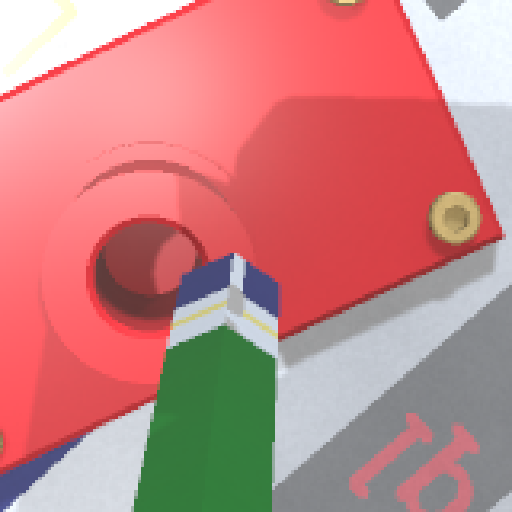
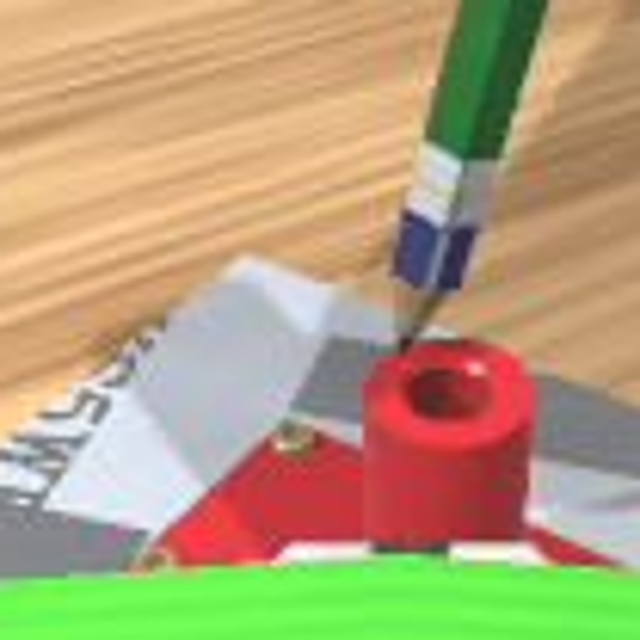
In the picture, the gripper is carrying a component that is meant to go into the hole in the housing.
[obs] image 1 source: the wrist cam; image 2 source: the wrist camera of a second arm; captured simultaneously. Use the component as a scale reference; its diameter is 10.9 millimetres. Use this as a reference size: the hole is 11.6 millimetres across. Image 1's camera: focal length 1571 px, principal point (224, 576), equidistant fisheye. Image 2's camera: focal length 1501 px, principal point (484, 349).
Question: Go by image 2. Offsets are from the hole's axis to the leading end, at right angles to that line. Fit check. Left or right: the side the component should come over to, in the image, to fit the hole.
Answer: Right
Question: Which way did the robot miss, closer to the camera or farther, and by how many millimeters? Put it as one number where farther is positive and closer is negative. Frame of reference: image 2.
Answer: +6 mm
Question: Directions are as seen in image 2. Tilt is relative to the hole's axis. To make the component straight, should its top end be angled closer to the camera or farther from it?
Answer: It should be angled closer to the camera.
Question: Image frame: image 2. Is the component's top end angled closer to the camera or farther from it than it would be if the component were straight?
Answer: It's angled farther from the camera.
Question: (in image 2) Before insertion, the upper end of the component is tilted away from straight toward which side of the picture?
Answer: Right
